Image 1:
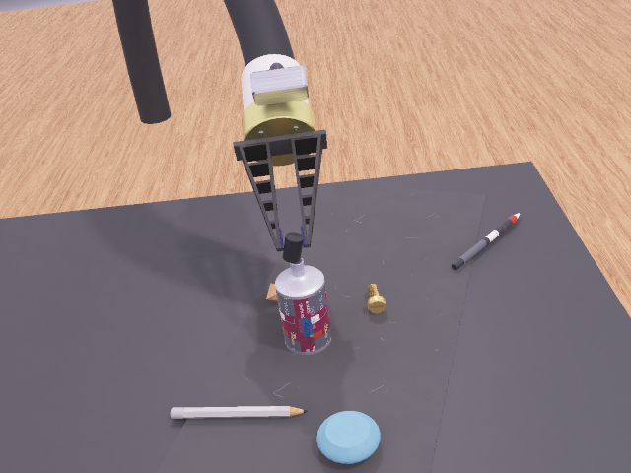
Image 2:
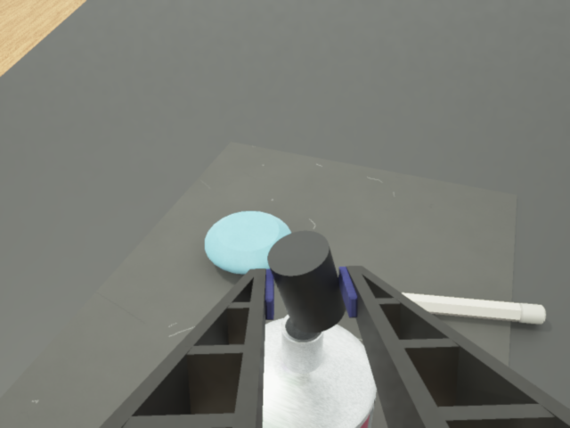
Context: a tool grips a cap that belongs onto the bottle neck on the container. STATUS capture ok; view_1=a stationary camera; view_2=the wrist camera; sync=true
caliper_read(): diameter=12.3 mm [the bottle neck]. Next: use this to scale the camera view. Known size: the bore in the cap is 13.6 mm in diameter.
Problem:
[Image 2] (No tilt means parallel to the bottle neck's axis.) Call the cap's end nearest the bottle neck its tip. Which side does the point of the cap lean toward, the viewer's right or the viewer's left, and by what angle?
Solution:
The viewer's right, 14°
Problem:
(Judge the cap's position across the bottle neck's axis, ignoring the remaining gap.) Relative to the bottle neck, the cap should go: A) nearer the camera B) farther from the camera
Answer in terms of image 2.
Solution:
A
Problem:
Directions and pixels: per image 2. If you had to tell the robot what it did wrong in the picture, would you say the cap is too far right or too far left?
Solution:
I'd say it's too far right.
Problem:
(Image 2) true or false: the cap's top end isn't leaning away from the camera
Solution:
true
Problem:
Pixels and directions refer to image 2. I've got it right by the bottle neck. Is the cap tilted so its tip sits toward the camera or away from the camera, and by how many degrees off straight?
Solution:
Tip away from the camera, 2°
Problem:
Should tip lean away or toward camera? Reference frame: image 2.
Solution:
toward
